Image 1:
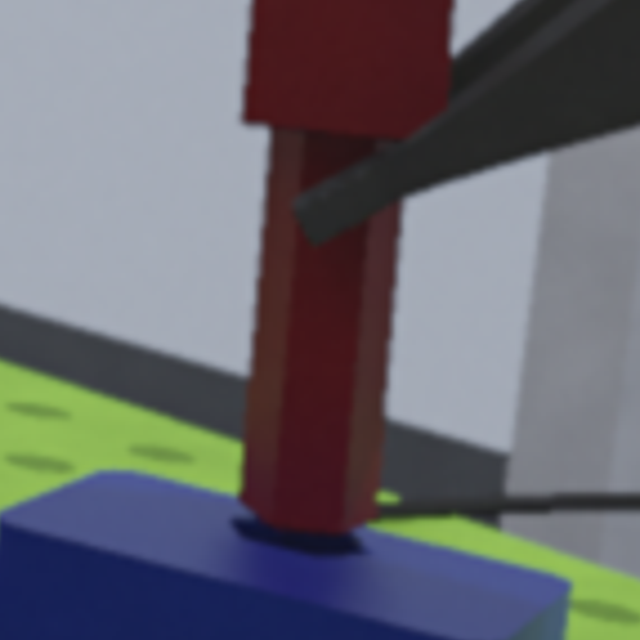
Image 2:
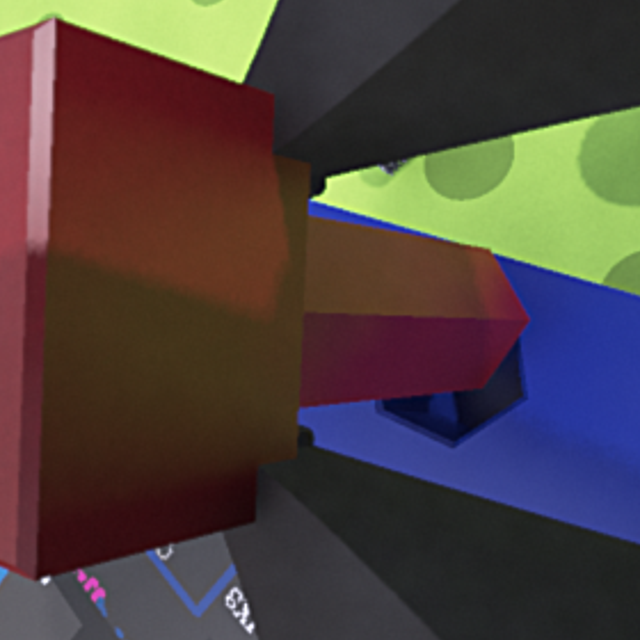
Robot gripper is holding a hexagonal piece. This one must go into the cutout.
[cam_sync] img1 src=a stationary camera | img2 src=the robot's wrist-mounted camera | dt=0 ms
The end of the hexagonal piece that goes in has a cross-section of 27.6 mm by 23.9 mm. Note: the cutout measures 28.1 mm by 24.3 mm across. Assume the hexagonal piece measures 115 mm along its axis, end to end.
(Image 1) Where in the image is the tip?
[306, 515]
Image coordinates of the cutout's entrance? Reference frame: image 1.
[299, 536]
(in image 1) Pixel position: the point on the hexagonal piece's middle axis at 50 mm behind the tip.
[327, 268]
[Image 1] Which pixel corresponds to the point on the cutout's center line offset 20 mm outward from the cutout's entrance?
[312, 434]
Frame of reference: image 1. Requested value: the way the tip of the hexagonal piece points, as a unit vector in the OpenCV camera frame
[-0.07, 1.00, 0.06]
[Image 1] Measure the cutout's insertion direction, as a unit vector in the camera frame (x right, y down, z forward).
[-0.13, 0.99, -0.03]
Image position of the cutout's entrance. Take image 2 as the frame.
[442, 364]
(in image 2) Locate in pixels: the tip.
[447, 317]
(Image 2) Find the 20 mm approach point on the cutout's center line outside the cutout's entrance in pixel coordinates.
[397, 356]
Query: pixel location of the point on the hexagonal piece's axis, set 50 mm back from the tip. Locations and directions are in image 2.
[297, 311]
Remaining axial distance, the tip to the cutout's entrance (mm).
2.4 mm
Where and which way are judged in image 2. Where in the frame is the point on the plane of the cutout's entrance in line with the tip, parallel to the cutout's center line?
[452, 318]
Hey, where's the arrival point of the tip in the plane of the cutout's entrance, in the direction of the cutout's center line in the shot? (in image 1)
[304, 527]
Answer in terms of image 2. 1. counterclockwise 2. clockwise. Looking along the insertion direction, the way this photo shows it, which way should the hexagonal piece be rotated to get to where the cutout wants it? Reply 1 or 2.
2
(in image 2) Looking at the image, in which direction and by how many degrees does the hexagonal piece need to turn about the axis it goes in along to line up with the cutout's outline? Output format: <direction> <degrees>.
clockwise 18.0
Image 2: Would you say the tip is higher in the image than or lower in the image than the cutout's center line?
Higher
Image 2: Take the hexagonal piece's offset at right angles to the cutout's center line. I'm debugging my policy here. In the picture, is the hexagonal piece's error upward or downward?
Upward
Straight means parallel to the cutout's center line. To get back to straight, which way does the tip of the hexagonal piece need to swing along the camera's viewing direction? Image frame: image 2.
Away from the camera
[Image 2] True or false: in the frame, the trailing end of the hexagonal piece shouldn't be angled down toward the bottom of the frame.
True
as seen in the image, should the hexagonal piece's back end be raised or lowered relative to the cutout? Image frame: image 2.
it should be raised.
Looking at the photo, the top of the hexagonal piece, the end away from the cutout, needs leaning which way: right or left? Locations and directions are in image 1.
right
